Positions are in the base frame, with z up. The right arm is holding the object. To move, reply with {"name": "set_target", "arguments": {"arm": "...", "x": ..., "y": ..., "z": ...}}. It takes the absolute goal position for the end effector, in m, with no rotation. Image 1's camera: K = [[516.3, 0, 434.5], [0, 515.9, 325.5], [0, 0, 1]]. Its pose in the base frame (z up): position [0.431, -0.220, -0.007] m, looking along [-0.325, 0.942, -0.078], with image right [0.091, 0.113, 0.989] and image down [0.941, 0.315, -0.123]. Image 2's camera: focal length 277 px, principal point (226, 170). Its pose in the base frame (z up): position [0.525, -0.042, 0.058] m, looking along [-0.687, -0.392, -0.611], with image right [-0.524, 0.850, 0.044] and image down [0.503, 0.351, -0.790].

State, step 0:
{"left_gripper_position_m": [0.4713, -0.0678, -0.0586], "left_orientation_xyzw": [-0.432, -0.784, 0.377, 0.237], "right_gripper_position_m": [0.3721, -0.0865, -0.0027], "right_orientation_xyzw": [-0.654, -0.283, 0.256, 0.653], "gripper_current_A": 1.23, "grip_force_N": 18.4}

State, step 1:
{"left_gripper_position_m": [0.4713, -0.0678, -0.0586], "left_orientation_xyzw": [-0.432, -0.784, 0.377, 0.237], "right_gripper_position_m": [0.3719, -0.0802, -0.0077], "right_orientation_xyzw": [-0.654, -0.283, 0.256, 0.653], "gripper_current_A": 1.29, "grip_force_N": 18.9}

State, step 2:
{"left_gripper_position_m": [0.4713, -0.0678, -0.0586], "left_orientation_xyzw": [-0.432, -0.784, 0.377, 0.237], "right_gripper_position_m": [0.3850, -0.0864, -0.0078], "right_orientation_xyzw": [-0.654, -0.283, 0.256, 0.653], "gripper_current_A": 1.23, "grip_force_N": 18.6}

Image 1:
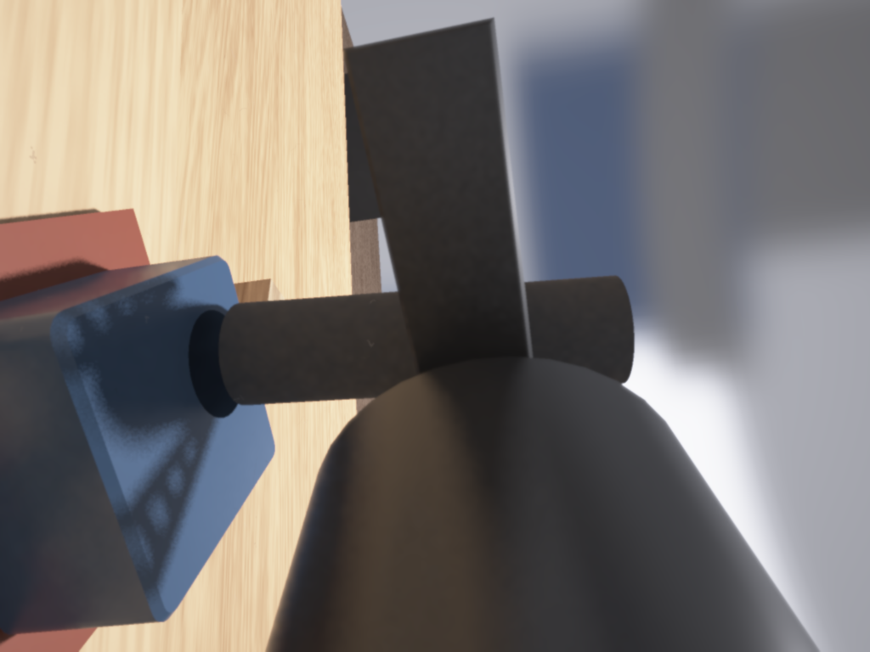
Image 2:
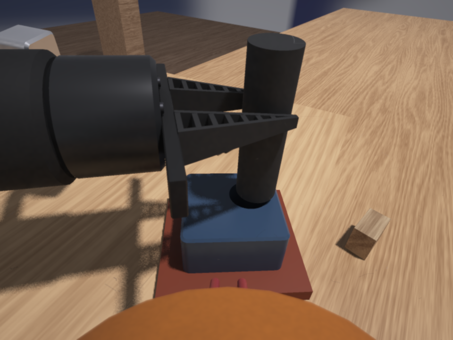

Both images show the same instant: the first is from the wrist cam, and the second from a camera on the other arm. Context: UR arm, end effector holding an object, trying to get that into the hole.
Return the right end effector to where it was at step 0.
{"name": "set_target", "arguments": {"arm": "right", "x": 0.3721, "y": -0.0865, "z": -0.0027}}
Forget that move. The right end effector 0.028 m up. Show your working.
Now at [0.3850, -0.0864, -0.0078]
Move by [0.0000, 0.0000, 0.0280]
x: 0.3850 + 0.0000 = 0.3850
y: -0.0864 + 0.0000 = -0.0864
z: -0.0078 + 0.0280 = 0.0202
Answer: {"name": "set_target", "arguments": {"arm": "right", "x": 0.3850, "y": -0.0864, "z": 0.0202}}
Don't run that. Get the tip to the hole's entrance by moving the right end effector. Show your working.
Now at [0.3850, -0.0864, -0.0078]
Move by [0.0028, -0.0031, -0.0052]
x: 0.3850 + 0.0028 = 0.3878
y: -0.0864 - 0.0031 = -0.0895
z: -0.0078 - 0.0052 = -0.0130
Answer: {"name": "set_target", "arguments": {"arm": "right", "x": 0.3878, "y": -0.0895, "z": -0.0130}}
